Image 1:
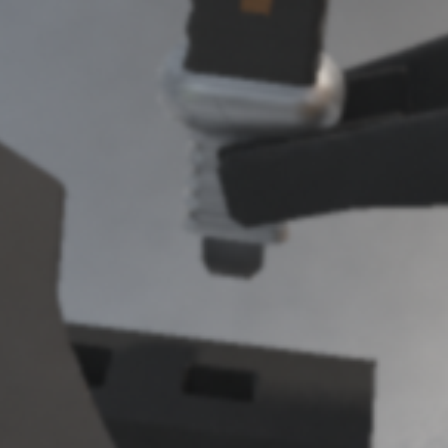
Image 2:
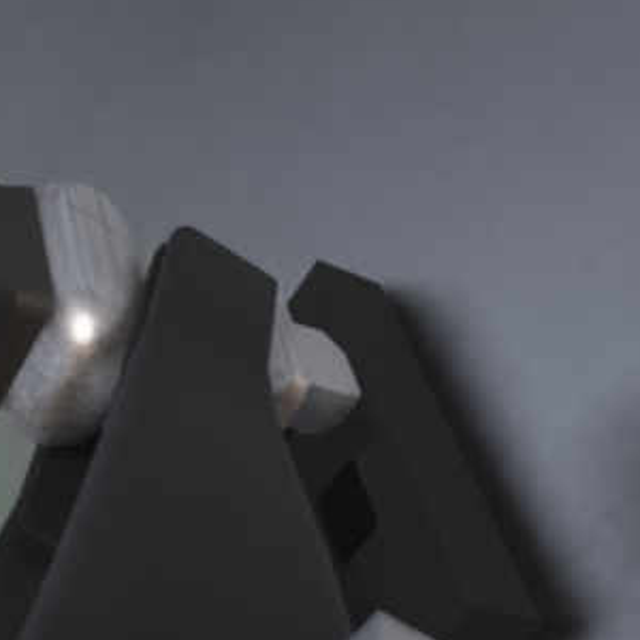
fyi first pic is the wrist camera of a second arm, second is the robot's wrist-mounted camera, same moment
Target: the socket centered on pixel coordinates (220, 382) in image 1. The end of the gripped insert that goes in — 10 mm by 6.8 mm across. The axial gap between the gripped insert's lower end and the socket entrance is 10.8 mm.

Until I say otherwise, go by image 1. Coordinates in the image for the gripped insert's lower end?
(232, 268)
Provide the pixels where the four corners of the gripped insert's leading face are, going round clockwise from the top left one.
(212, 257), (255, 263), (252, 280), (208, 274)
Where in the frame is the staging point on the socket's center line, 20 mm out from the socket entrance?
(231, 270)
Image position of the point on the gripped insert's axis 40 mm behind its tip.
(255, 37)
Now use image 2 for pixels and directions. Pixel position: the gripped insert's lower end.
(341, 388)
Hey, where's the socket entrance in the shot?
(345, 512)
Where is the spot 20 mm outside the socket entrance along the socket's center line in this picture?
(196, 471)
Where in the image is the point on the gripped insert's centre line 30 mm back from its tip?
(81, 316)
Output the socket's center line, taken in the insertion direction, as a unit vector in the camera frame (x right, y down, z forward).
[0.78, 0.27, 0.56]
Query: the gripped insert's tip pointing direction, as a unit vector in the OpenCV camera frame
[0.81, 0.23, 0.54]
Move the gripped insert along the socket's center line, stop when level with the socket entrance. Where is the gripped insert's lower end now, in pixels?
(419, 414)
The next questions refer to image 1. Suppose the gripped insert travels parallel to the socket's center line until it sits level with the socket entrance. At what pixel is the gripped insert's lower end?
(226, 326)
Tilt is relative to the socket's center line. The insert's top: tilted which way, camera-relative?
Toward the camera.
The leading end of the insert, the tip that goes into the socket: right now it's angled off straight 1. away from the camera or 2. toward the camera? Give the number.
1
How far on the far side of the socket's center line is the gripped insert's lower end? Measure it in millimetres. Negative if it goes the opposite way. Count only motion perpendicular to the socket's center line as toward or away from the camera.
15.4
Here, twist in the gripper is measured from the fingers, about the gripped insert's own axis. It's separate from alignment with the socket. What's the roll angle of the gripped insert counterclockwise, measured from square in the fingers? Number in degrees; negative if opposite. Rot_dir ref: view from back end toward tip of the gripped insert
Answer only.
0
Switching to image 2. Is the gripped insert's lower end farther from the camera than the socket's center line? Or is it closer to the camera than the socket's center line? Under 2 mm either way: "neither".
closer
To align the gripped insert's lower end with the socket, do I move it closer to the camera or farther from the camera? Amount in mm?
farther, 8.4 mm
